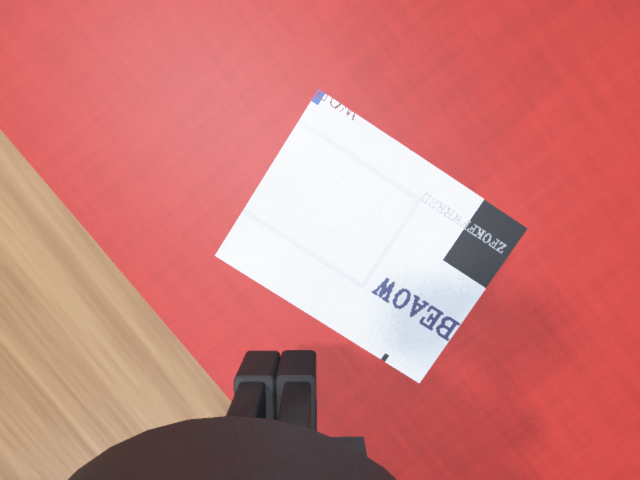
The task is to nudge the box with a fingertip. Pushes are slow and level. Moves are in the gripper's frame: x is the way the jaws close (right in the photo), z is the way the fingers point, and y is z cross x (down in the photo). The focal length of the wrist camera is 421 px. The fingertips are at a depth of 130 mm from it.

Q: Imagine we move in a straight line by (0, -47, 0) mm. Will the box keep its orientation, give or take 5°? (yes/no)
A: no

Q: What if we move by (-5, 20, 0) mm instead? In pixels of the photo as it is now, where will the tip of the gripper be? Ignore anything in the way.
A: (265, 449)

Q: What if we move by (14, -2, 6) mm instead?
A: (325, 376)

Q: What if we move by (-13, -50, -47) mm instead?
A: (186, 250)

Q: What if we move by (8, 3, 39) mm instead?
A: (310, 352)

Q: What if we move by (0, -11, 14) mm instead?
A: (284, 339)
